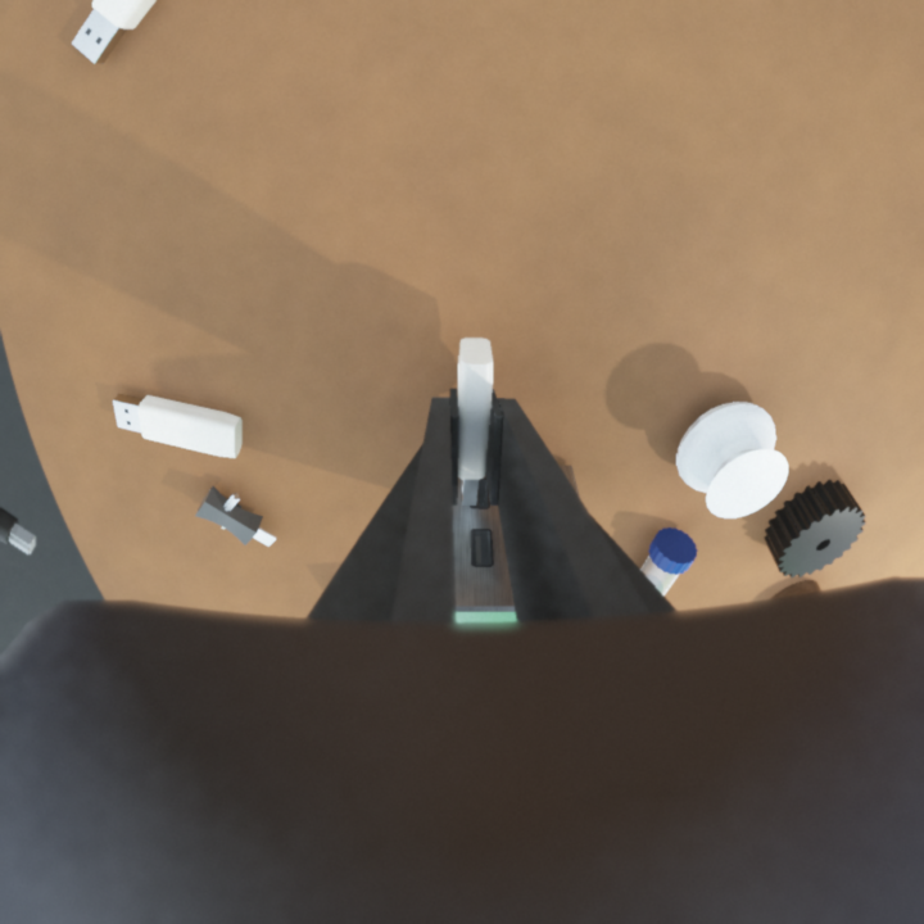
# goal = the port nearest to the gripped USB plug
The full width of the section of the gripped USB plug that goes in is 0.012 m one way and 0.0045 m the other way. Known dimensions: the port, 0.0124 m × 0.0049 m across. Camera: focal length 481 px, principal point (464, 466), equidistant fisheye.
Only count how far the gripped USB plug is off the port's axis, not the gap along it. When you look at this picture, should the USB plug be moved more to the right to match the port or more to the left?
right
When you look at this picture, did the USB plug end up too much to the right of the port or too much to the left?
left
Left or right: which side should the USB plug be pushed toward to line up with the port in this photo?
right
